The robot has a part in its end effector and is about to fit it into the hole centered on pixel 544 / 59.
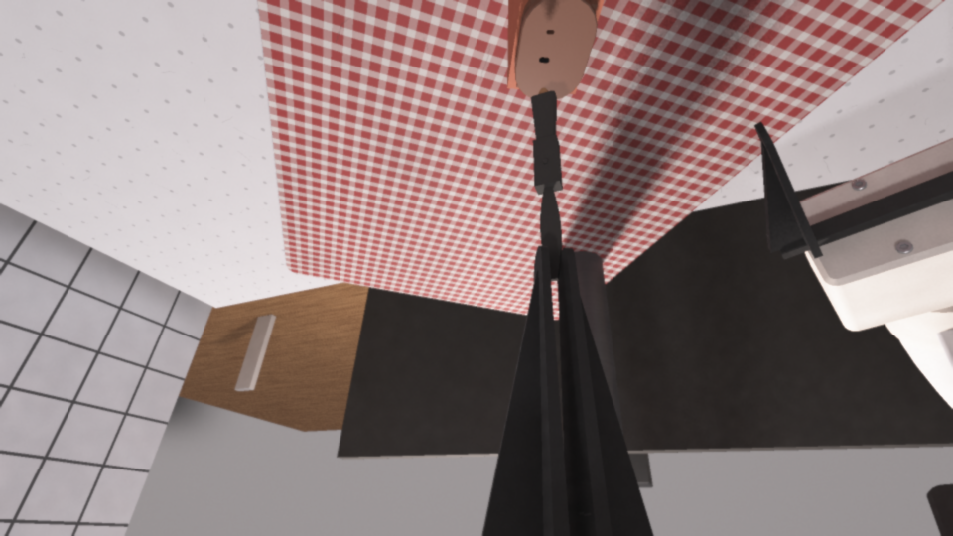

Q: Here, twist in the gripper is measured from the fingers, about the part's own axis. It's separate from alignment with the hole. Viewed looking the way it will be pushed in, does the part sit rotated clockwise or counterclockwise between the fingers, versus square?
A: counterclockwise
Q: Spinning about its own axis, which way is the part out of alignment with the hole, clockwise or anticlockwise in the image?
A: It's out anticlockwise.
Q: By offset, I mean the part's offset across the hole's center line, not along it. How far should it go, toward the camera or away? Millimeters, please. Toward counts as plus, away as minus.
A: +4 mm
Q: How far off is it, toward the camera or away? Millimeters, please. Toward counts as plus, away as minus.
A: -4 mm
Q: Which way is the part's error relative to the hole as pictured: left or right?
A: Left
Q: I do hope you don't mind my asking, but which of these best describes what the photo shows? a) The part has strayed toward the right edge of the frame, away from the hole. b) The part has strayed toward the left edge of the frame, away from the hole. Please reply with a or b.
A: b
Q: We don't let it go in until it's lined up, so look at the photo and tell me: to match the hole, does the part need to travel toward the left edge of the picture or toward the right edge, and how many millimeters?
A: Toward the right edge, 1 mm
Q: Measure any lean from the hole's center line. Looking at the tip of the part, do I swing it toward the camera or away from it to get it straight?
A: Away
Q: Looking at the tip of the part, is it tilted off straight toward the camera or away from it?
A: Toward
